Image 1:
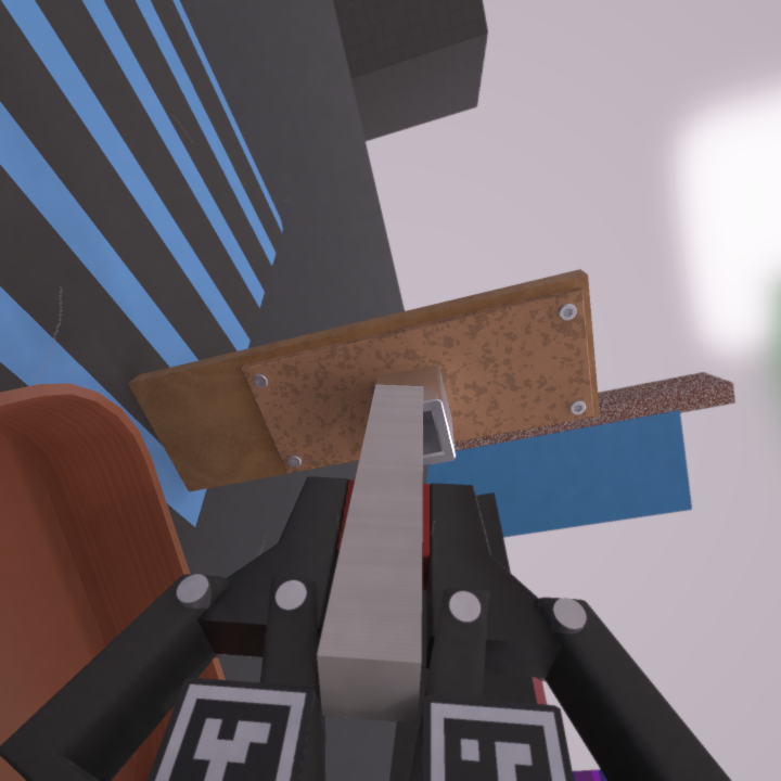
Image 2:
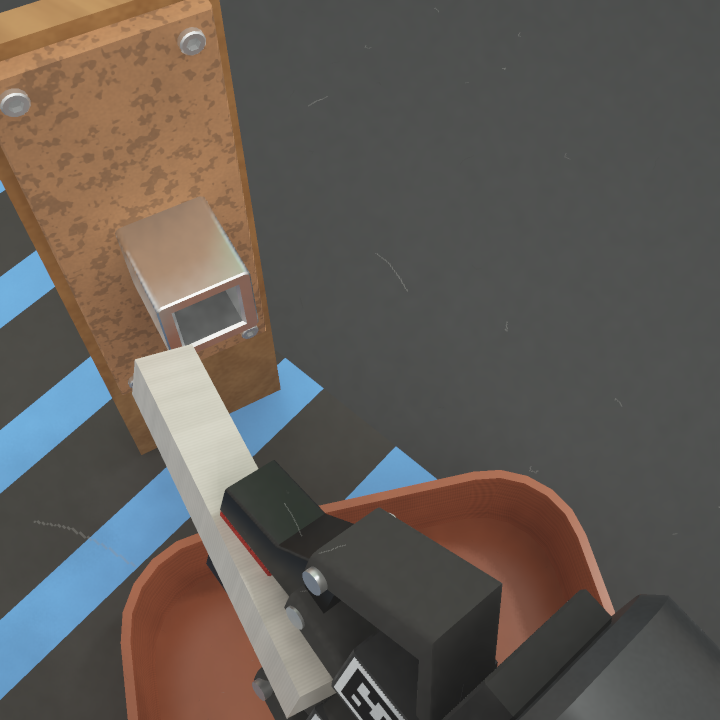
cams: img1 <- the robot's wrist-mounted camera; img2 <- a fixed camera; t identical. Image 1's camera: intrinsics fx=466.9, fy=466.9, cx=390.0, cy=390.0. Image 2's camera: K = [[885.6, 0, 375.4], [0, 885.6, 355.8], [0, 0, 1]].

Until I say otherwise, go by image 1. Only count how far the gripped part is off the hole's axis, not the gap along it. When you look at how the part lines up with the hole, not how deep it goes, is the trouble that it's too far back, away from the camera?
No
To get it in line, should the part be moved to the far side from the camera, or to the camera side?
To the far side from the camera, 14 mm.
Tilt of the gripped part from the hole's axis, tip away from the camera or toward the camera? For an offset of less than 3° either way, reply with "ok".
ok
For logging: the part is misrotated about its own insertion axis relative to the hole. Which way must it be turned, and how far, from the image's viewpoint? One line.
counterclockwise 16 degrees
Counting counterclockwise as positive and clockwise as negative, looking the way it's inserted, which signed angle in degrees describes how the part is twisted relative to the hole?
-16°
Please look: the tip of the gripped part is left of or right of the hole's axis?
Left
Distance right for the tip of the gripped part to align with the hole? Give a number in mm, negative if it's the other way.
5
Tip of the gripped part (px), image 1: [399, 406]
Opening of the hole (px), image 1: [413, 437]
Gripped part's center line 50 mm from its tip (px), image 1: [385, 538]
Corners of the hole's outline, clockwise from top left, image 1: [383, 421], [431, 412], [442, 452], [395, 461]
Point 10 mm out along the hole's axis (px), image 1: [412, 456]
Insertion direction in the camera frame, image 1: [0.07, -0.45, 0.89]
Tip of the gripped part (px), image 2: [161, 369]
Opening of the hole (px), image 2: [211, 318]
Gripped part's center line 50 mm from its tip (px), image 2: [260, 564]
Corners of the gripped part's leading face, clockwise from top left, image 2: [134, 359], [192, 343], [186, 378], [132, 394]
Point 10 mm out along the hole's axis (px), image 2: [229, 351]
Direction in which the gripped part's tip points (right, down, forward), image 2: [-0.49, -0.76, 0.43]
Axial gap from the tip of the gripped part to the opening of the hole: 7 mm
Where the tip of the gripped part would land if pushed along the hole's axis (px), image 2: [150, 345]
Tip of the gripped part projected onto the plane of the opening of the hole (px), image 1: [400, 395]
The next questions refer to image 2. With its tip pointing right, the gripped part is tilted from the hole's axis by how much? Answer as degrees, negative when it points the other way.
0
